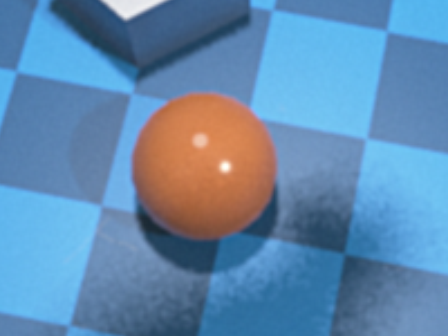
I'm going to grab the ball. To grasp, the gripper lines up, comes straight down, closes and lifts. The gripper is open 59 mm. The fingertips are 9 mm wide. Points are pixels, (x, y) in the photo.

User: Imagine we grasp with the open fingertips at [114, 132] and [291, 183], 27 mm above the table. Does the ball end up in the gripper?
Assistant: Yes.
